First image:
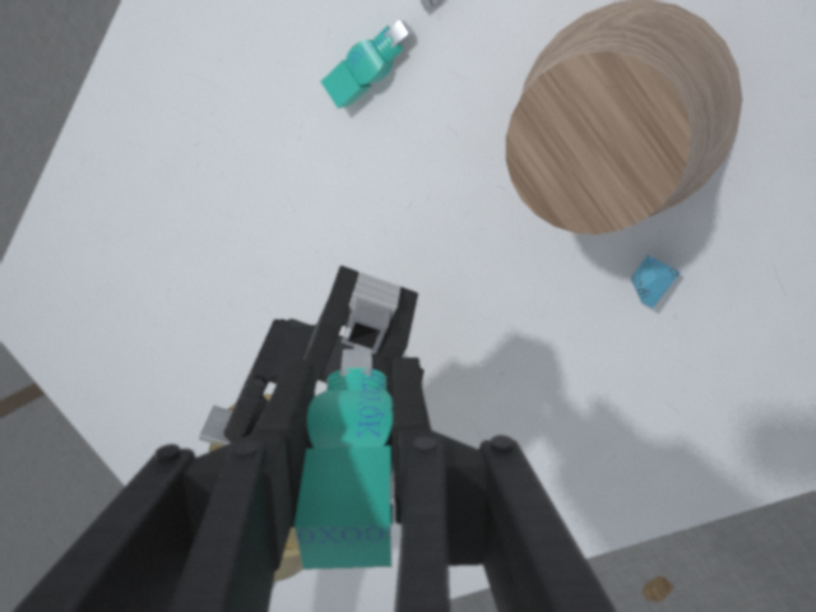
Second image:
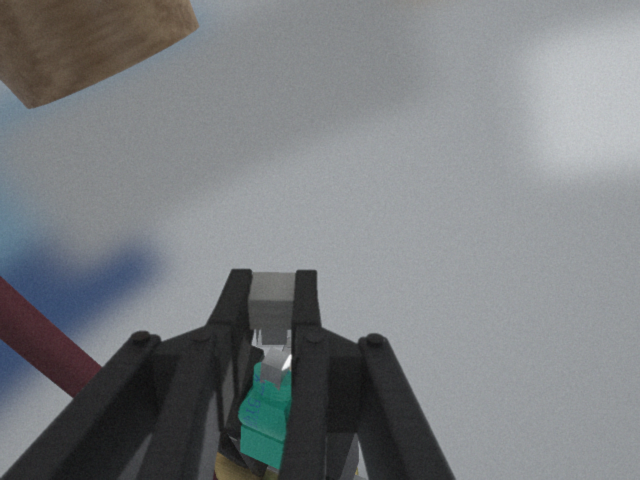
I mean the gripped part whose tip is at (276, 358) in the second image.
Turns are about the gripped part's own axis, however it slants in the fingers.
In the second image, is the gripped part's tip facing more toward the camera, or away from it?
Toward
